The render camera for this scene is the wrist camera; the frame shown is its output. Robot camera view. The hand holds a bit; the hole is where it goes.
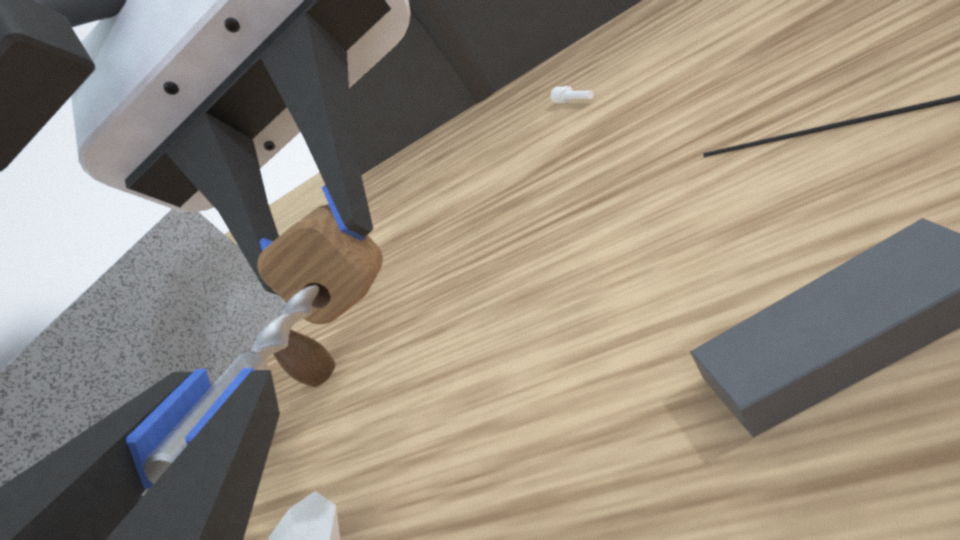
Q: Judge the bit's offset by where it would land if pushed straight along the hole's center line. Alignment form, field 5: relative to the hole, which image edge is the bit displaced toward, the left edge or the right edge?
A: Right edge
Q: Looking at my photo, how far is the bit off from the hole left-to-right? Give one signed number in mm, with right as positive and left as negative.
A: +0.7 mm
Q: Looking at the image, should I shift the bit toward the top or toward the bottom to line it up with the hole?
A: Shift it toward the bottom of the image.
